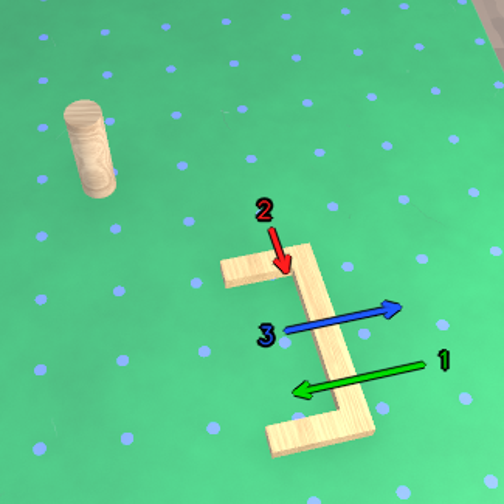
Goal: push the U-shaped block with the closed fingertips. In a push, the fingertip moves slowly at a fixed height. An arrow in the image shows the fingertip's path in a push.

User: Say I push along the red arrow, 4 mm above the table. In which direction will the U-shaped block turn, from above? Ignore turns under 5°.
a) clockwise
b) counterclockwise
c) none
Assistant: c
